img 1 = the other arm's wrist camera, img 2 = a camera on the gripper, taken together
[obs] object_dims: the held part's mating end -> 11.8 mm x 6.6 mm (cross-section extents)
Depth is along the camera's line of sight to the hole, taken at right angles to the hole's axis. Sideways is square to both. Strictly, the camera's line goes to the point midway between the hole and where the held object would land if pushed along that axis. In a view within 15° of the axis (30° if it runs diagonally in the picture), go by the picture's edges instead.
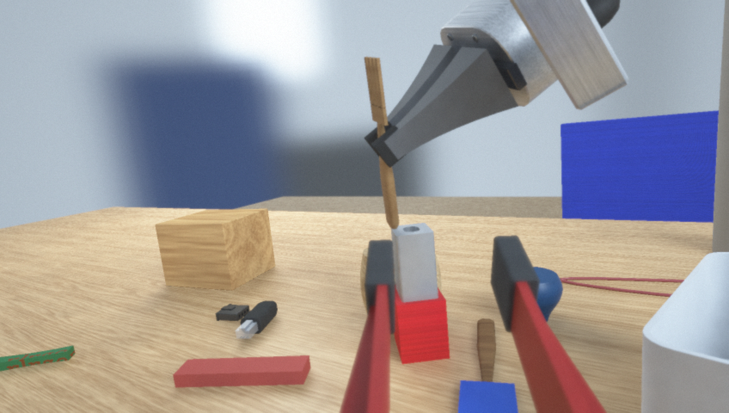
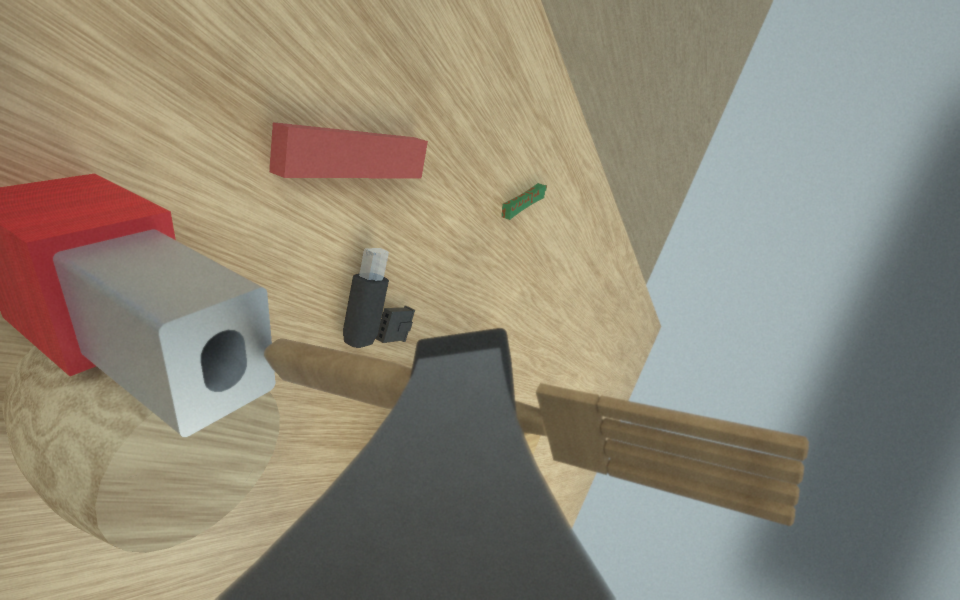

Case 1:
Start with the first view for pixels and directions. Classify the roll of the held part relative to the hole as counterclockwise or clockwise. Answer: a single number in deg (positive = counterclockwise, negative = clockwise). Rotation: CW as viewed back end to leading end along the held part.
+17

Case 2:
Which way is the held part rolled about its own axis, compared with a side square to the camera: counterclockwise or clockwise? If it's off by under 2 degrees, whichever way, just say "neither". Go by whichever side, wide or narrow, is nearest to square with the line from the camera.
Counterclockwise

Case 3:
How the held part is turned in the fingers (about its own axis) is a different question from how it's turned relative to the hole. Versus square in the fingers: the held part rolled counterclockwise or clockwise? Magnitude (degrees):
Counterclockwise, 9 degrees

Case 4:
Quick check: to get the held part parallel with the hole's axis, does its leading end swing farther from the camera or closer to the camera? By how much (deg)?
Closer, 15 degrees

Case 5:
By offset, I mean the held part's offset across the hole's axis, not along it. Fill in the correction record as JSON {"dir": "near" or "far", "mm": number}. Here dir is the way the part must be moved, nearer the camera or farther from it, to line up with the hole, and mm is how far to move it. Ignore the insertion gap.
{"dir": "near", "mm": 2.5}

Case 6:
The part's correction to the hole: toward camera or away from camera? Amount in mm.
Toward camera, 2.5 mm.

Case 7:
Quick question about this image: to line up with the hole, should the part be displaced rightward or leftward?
It should be displaced rightward.

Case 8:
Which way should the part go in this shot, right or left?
It should go right.

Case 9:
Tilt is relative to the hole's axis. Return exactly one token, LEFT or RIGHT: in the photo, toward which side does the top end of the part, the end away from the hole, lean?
LEFT
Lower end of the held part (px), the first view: [393, 227]
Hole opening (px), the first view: [411, 229]
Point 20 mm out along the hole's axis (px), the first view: [408, 199]
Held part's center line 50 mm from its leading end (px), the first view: [384, 156]
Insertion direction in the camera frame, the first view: [0.10, 0.98, 0.17]
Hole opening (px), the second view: [224, 361]
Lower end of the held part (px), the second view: [273, 357]
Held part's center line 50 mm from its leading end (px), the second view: [444, 398]
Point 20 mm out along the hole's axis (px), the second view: [283, 400]
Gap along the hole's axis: 1.7 mm
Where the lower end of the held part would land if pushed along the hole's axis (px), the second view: [269, 354]
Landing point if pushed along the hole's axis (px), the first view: [393, 229]
